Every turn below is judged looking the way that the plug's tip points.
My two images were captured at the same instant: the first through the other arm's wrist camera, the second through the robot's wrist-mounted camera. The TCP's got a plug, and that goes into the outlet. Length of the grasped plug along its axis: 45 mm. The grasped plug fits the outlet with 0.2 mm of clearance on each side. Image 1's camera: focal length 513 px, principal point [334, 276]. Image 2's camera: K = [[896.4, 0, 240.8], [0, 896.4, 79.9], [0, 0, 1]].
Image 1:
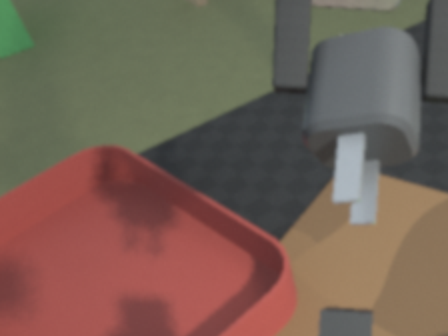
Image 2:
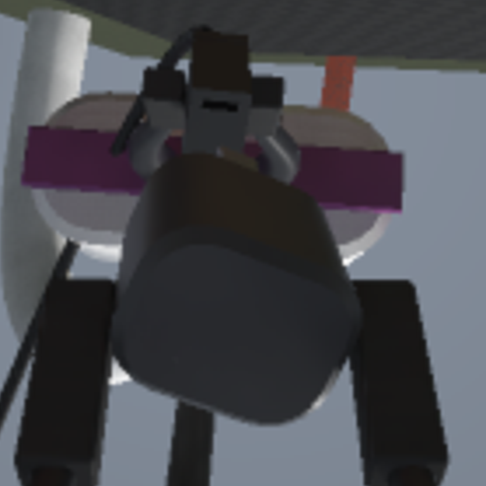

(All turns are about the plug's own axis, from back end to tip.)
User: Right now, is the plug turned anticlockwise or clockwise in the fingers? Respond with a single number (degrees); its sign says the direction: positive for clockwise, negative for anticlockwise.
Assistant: 23
